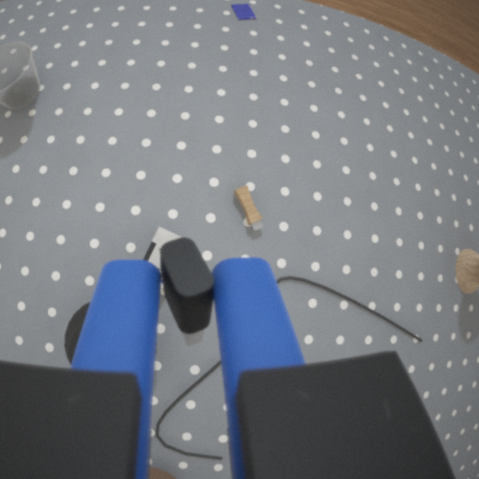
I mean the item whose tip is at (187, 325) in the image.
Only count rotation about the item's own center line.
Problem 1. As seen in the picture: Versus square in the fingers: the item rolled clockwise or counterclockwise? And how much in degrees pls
Counterclockwise, 22°
